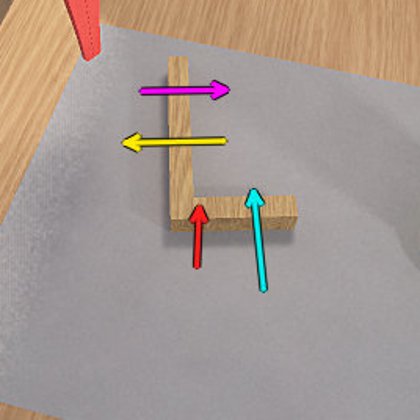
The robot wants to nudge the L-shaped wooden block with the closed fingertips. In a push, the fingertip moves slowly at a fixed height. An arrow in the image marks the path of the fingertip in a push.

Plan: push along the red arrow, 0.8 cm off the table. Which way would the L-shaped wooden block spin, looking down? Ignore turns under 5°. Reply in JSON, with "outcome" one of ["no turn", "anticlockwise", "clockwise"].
{"outcome": "no turn"}

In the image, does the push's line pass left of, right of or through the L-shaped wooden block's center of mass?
Through it

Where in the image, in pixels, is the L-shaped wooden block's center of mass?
(200, 161)

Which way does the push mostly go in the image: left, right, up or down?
up
